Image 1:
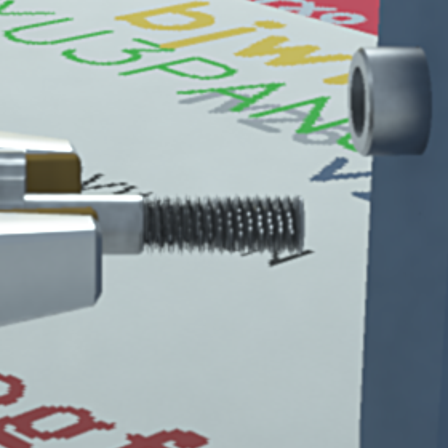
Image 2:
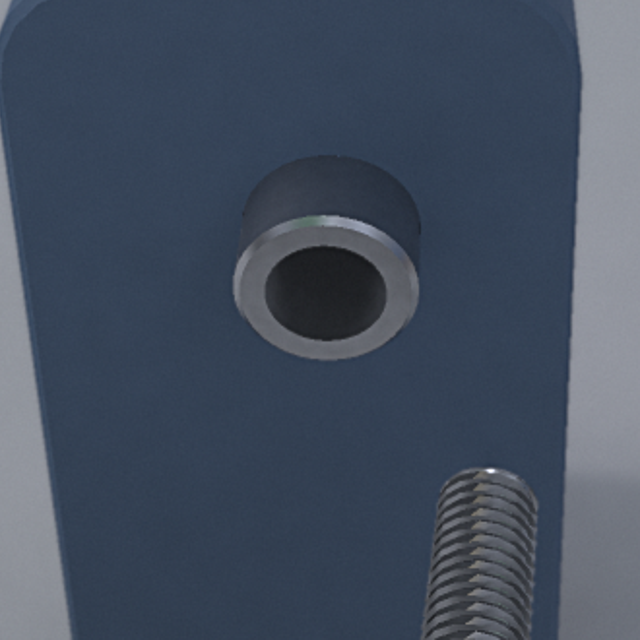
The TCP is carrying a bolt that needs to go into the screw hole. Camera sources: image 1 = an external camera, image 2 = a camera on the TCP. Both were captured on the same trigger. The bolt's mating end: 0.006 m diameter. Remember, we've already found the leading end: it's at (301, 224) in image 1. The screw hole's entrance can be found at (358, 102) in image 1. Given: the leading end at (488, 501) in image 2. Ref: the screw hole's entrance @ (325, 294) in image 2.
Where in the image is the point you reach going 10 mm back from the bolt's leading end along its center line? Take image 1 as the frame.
(197, 224)

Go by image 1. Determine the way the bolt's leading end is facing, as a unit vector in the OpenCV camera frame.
[0.98, 0.01, 0.22]

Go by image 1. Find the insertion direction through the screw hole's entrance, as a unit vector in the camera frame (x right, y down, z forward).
[0.95, -0.03, 0.30]

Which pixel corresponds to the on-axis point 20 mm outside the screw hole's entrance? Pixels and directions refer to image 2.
(303, 554)

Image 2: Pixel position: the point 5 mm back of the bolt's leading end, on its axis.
(482, 567)

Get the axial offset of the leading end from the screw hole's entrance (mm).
7.3

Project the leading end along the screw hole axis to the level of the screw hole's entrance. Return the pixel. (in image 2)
(485, 413)

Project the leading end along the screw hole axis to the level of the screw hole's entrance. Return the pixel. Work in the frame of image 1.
(374, 221)

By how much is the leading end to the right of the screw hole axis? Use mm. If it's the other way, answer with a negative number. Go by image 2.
9.9

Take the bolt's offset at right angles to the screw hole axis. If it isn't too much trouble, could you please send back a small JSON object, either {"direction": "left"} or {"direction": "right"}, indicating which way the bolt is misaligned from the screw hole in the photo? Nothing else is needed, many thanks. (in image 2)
{"direction": "right"}

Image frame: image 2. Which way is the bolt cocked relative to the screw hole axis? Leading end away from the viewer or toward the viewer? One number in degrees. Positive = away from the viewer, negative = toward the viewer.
0

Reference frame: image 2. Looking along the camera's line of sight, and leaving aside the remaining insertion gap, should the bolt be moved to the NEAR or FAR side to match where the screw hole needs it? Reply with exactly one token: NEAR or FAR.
NEAR

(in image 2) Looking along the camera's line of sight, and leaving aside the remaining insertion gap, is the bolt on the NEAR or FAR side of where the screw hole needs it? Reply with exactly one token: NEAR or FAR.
FAR
